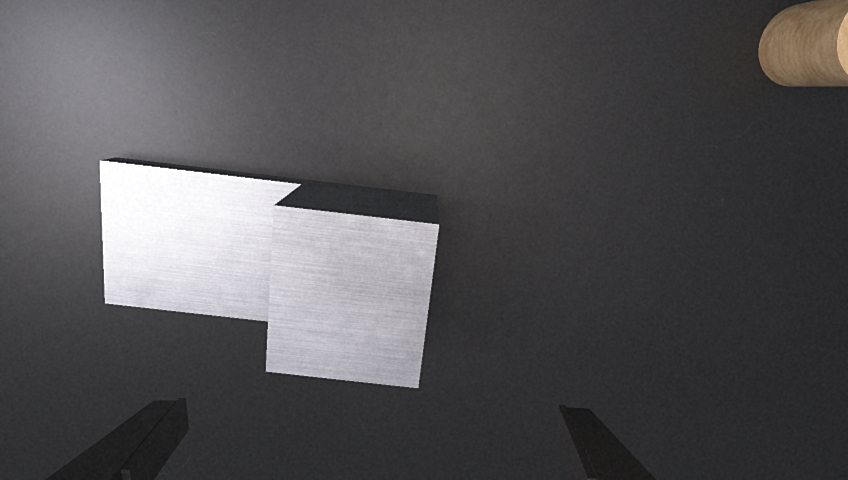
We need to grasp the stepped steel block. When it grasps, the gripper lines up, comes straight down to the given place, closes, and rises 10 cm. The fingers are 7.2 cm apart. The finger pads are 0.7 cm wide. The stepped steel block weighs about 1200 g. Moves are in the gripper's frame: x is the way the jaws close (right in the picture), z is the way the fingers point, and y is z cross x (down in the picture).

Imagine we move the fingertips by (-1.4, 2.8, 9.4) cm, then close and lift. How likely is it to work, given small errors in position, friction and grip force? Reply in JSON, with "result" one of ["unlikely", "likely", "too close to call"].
{"result": "unlikely"}

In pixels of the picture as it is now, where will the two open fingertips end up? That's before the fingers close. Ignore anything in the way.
(263, 337) and (457, 340)

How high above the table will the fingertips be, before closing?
1.1 cm

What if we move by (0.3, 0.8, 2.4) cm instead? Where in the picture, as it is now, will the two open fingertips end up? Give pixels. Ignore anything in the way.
(245, 386) and (543, 392)

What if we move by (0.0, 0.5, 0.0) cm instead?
(190, 435) and (554, 442)

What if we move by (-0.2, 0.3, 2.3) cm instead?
(222, 368) and (527, 374)

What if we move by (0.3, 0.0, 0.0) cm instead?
(202, 413) and (570, 420)
